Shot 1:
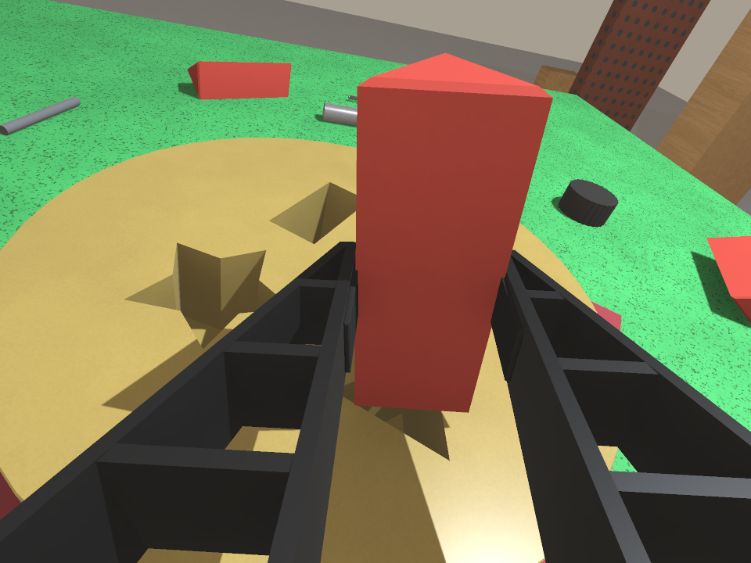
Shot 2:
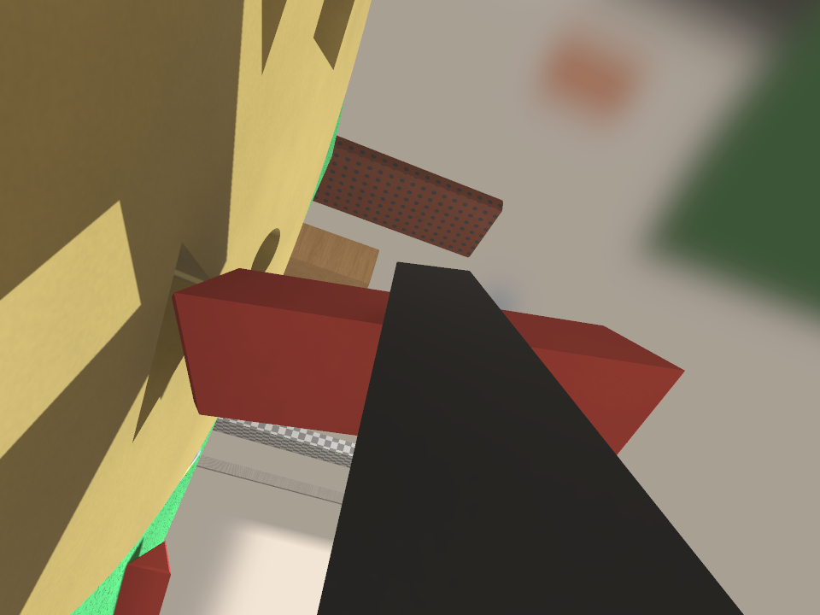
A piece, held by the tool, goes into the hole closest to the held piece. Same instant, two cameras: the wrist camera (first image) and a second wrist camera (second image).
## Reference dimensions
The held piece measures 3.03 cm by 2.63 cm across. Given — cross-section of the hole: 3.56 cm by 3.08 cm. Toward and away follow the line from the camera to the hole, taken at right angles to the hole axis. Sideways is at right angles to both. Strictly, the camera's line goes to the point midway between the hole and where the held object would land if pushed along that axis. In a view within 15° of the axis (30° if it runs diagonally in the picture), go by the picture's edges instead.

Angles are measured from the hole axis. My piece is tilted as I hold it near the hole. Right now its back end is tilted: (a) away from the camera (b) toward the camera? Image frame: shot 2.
b
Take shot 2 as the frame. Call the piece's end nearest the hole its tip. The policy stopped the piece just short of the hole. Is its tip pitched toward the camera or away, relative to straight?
Its tip is pitched away from the camera.
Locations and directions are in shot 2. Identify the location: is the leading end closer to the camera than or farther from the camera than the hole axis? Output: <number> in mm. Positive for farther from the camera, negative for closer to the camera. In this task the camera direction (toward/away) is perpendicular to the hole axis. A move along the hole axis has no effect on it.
3
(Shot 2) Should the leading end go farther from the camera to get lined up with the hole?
No
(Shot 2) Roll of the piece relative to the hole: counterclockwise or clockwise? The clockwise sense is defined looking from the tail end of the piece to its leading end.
Counterclockwise
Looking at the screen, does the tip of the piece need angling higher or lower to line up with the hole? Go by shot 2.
Higher
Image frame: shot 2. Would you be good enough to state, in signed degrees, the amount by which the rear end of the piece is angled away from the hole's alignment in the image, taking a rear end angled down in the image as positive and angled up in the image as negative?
-9°
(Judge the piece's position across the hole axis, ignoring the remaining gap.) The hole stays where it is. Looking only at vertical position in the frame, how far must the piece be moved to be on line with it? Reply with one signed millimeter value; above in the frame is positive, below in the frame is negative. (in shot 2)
-1 mm
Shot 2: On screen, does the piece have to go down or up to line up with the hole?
Down
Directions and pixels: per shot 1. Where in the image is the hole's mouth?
(404, 396)
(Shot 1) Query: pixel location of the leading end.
(410, 385)
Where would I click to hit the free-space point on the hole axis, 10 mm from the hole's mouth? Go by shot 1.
(414, 375)
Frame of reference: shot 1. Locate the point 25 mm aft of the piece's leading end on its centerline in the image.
(419, 320)
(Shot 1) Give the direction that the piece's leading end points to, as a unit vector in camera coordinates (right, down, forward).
[-0.04, 0.80, 0.60]
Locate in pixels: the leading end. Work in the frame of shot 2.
(201, 324)
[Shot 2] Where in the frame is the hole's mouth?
(182, 325)
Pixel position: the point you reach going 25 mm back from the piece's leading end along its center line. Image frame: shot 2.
(338, 344)
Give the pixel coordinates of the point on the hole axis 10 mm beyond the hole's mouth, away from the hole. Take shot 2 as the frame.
(239, 343)
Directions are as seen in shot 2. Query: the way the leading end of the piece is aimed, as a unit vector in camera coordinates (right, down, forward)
[-0.98, -0.16, -0.08]
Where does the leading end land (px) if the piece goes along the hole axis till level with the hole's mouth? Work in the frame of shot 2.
(188, 320)
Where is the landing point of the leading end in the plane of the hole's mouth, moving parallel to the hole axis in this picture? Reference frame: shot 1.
(408, 389)
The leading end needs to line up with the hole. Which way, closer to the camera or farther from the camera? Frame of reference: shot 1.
Closer
